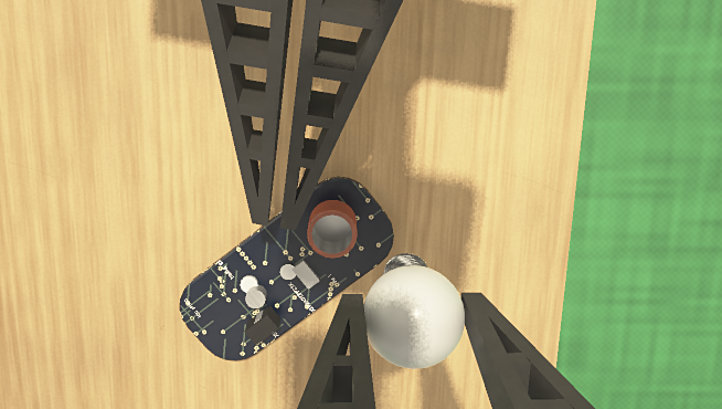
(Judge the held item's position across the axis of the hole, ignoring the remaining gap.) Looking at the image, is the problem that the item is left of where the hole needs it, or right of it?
It's right of it.
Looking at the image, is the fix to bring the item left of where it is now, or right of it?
The fix is to bring it left.
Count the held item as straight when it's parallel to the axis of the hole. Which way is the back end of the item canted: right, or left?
It's canted left.
